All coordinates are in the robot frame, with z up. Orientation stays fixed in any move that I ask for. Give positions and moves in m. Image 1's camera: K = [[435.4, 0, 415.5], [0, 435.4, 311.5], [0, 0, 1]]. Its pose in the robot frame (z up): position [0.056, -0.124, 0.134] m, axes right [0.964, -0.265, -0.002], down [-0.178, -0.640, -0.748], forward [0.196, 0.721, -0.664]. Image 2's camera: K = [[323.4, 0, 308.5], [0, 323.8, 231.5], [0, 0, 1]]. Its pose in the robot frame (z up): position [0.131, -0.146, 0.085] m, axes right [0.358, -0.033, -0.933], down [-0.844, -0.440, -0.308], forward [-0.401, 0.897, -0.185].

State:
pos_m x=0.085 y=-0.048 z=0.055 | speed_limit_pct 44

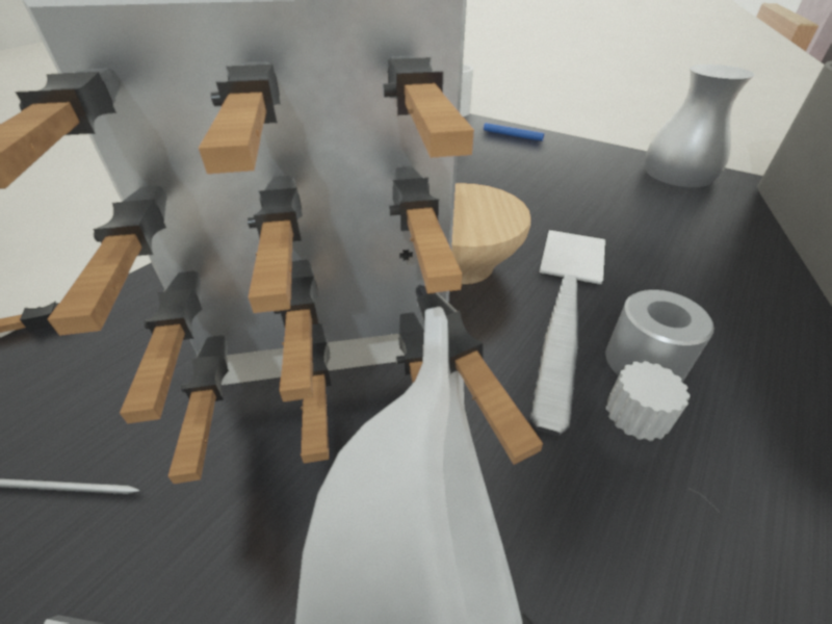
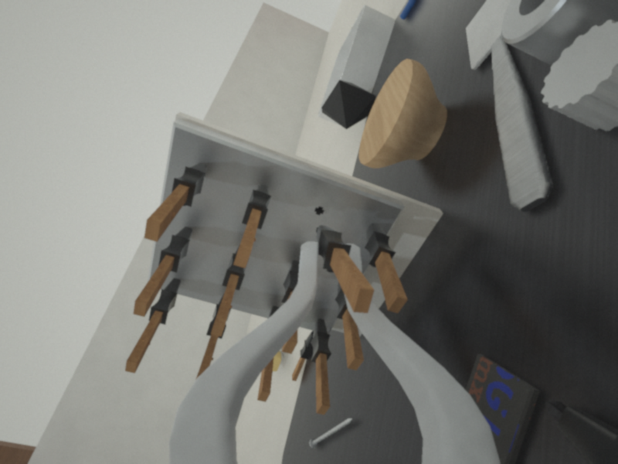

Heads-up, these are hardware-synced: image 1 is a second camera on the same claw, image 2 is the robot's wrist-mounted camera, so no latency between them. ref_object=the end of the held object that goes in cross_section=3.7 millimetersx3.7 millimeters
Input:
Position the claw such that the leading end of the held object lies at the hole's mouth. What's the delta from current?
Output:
x=0.001 y=0.017 z=-0.001

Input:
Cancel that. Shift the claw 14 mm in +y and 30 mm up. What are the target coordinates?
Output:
x=0.085 y=-0.034 z=0.085
